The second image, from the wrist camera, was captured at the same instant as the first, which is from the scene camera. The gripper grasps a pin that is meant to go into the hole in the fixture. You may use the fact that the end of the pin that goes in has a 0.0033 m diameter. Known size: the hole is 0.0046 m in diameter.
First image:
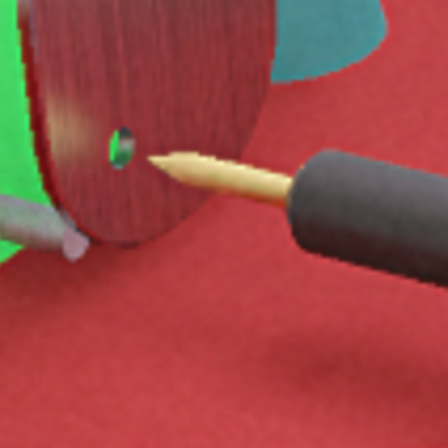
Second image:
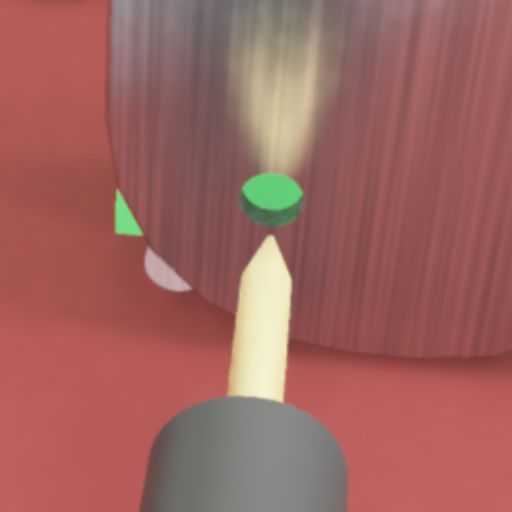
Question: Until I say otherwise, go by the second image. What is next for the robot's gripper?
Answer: Shift the pin 0.6 mm toward the viewer. Then guide it straight in.
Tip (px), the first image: (151, 159)
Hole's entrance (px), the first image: (121, 148)
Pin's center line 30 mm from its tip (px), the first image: (382, 216)
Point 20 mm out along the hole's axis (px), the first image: (273, 185)
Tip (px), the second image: (270, 238)
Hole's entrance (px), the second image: (271, 200)
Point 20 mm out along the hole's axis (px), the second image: (256, 392)
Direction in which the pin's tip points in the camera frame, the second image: [0.08, -0.49, 0.87]
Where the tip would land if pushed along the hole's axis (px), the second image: (272, 207)
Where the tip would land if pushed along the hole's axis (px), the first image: (122, 152)
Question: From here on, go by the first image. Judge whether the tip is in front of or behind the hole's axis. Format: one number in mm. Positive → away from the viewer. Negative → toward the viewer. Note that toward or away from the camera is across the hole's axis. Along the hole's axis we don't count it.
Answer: 0.4
